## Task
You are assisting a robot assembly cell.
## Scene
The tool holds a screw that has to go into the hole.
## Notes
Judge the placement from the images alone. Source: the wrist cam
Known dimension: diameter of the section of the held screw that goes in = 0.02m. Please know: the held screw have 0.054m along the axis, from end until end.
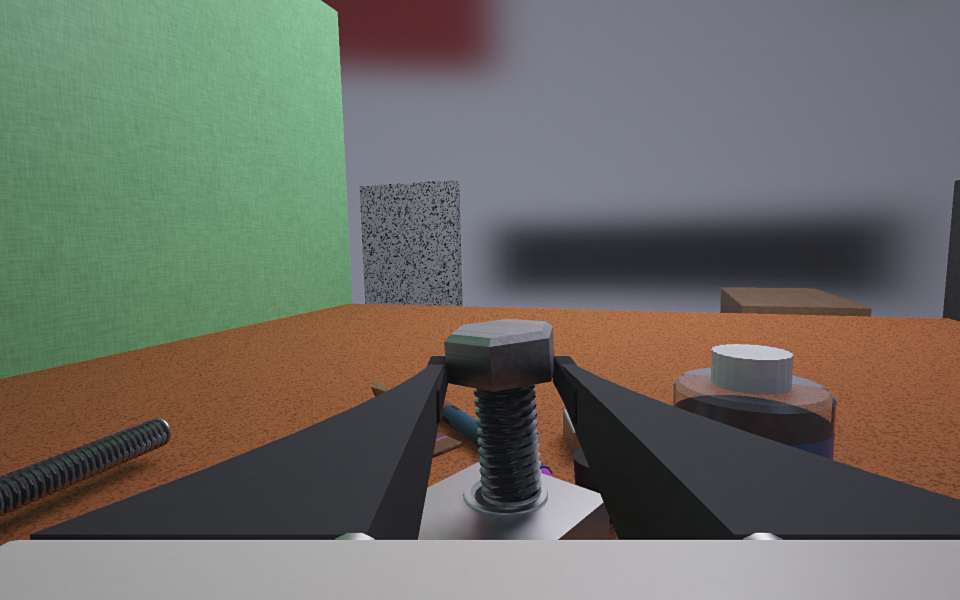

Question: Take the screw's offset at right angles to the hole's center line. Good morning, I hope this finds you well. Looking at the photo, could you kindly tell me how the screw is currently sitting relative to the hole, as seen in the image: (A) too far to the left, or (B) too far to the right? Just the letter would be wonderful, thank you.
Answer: B
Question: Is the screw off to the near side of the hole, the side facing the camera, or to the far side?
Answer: near
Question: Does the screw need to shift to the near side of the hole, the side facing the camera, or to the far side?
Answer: far
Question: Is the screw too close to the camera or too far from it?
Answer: Too close
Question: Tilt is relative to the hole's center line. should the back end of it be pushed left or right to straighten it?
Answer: right
